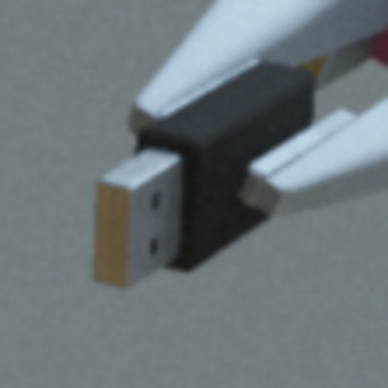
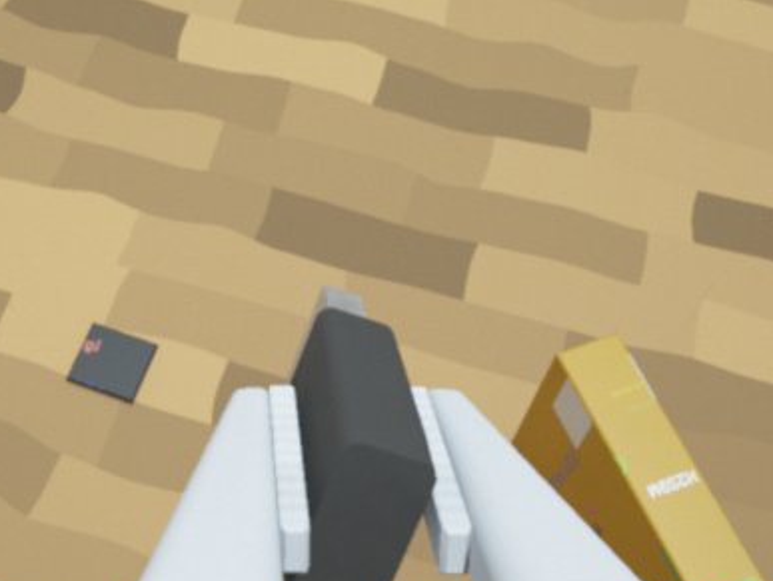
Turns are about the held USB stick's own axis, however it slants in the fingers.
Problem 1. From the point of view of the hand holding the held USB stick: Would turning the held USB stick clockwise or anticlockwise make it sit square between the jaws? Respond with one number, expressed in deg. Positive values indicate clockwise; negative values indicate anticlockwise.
-19

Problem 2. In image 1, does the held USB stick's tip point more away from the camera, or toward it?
Toward

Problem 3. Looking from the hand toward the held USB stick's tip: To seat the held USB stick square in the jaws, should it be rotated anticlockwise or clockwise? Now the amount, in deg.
19 degrees anticlockwise

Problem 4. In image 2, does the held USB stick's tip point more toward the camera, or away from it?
Away

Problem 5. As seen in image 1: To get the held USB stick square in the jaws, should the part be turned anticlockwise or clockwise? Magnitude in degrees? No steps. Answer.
19 degrees clockwise

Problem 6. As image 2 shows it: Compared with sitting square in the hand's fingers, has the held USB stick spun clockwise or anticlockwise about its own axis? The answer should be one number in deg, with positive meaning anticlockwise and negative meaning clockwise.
-19
